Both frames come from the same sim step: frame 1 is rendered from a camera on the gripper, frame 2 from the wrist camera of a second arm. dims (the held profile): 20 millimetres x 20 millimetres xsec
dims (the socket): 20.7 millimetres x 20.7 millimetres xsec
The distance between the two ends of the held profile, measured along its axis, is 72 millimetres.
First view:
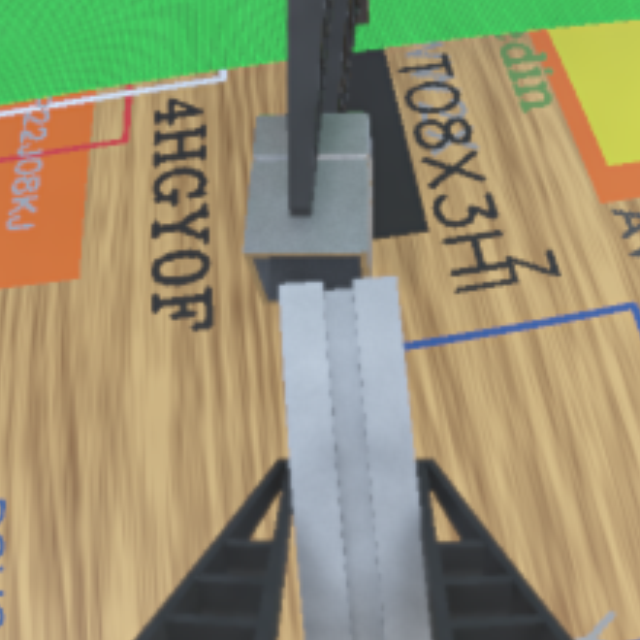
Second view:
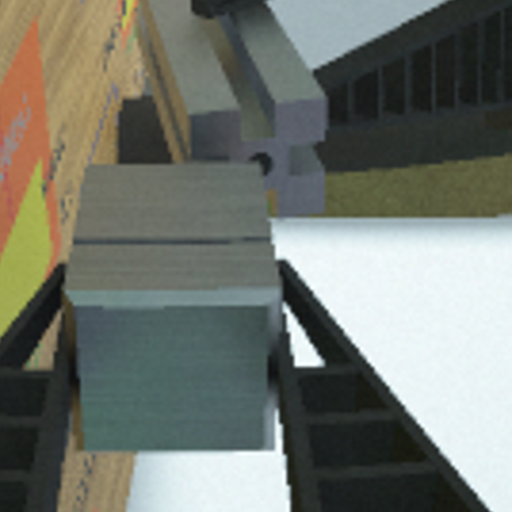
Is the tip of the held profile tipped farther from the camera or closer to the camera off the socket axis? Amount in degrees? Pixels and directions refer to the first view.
closer, 8°
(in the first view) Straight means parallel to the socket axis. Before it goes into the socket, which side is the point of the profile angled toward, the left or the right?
It's angled toward the left.
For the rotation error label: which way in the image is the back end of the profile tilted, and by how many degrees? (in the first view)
Right, 6°
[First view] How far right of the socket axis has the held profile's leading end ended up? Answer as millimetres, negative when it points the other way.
5
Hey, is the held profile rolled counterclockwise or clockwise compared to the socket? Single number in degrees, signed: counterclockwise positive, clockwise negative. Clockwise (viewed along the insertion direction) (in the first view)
-3
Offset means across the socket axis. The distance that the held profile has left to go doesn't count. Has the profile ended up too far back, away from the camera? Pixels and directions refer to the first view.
No
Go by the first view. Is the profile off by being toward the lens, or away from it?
Toward the lens, 13 mm.
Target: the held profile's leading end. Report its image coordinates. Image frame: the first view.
(338, 296)
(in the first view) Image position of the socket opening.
(311, 279)
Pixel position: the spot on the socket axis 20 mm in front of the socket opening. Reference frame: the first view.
(307, 374)
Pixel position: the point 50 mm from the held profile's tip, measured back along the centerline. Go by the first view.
(362, 575)
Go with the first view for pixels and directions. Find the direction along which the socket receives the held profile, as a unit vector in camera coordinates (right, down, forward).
[0.00, -0.84, 0.54]
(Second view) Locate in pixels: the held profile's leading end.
(259, 165)
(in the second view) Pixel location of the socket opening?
(173, 238)
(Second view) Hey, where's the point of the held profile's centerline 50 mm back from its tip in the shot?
(200, 32)
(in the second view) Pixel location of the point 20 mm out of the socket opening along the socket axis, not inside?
(173, 176)
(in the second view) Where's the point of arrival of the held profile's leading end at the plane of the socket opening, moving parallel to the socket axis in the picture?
(264, 194)
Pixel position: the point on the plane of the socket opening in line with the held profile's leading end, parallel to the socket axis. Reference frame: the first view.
(339, 250)
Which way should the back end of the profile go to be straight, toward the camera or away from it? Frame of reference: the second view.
Away from the camera, by 6°.
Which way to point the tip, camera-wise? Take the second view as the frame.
Toward the camera.
